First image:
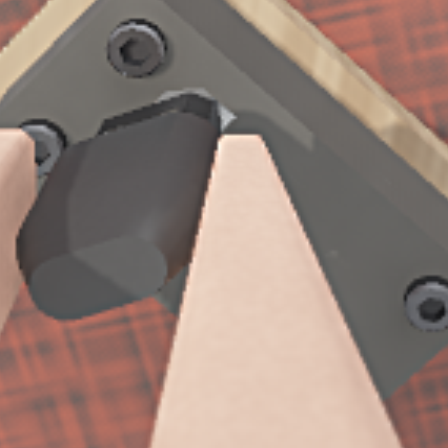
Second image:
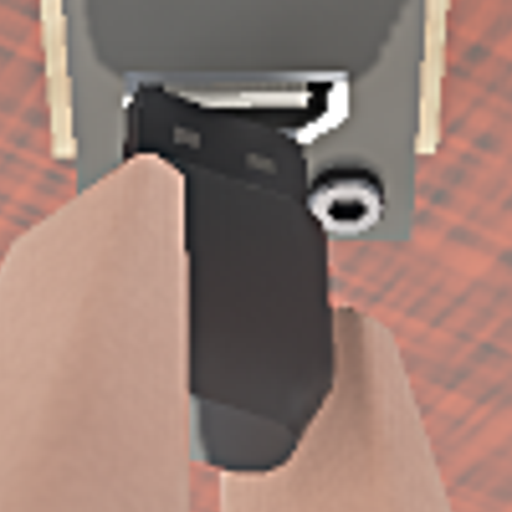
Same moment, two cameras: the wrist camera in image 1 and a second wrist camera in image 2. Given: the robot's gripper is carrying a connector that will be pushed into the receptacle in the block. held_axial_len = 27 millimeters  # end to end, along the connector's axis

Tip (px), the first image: (154, 122)
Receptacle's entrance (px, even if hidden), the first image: (157, 146)
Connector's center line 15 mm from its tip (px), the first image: (127, 197)
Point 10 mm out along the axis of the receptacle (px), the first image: (141, 196)
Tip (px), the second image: (211, 129)
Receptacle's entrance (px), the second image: (236, 107)
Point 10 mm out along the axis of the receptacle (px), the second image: (236, 204)
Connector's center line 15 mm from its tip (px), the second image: (210, 281)
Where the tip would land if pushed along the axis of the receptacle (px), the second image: (211, 127)
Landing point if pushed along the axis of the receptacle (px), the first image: (155, 122)
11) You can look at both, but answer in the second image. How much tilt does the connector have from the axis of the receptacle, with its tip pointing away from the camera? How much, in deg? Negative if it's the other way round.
0
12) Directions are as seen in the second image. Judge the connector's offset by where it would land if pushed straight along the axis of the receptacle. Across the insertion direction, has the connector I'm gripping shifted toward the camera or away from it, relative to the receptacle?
It has shifted away from the camera.
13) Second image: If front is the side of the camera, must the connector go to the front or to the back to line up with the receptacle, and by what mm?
To the front, 2 mm.
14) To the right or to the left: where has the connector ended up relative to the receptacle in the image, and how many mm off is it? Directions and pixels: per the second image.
To the left, 2 mm
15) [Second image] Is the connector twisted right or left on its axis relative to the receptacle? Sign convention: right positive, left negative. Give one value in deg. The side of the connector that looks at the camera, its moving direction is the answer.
27
